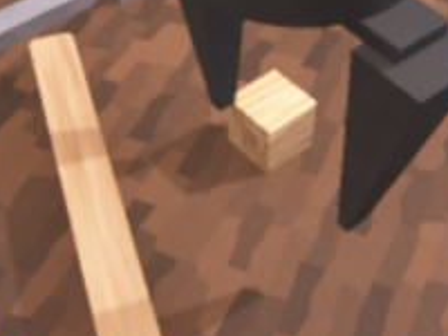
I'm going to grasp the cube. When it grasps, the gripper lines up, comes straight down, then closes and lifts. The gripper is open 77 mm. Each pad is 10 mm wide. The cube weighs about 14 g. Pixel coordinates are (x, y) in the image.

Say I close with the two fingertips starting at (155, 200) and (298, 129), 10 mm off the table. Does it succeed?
No
